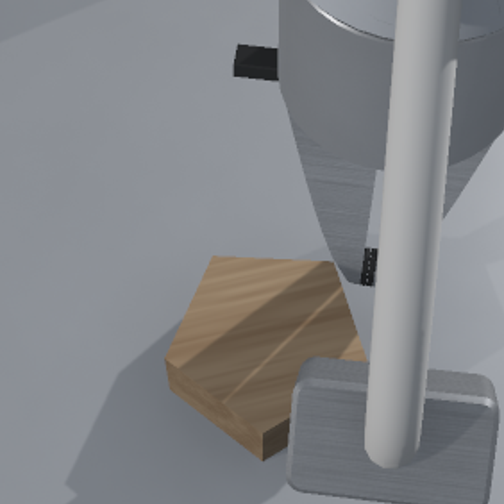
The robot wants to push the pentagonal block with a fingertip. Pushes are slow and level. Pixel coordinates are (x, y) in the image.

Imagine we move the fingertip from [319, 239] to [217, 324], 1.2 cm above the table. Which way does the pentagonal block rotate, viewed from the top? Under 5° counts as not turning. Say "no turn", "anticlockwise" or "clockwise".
anticlockwise
